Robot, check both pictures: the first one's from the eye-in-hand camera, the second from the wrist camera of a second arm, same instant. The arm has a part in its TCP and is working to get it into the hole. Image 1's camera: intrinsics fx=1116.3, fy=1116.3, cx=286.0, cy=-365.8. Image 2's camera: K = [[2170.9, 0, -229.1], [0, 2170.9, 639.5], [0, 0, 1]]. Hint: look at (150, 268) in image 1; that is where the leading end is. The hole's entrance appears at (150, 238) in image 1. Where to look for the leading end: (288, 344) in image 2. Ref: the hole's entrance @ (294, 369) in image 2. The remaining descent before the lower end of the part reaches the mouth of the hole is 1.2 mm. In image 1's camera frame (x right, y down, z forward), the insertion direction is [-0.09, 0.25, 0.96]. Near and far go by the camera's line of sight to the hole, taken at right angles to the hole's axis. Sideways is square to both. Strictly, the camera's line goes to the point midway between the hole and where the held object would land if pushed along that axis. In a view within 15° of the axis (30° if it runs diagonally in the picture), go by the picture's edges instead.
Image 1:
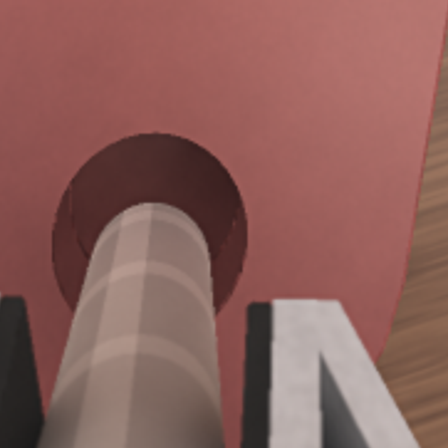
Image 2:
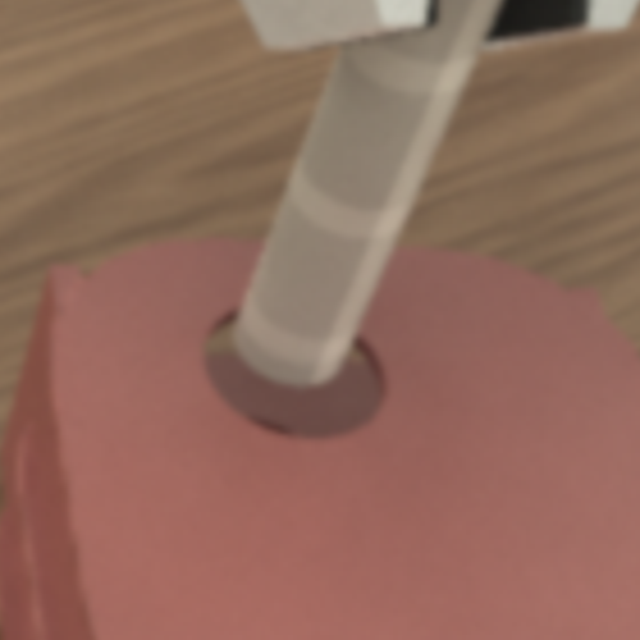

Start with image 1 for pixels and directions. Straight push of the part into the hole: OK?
Yes. It's lined up and straight, so push it straight in.
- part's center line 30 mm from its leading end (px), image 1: (136, 402)
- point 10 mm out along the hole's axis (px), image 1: (146, 270)
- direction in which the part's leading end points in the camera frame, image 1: [-0.09, 0.26, 0.96]
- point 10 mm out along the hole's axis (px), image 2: (325, 293)
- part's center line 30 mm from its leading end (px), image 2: (389, 98)
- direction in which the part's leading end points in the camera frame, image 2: [-0.09, 0.59, 0.80]
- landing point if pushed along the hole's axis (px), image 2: (285, 353)
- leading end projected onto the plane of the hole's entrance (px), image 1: (150, 264)
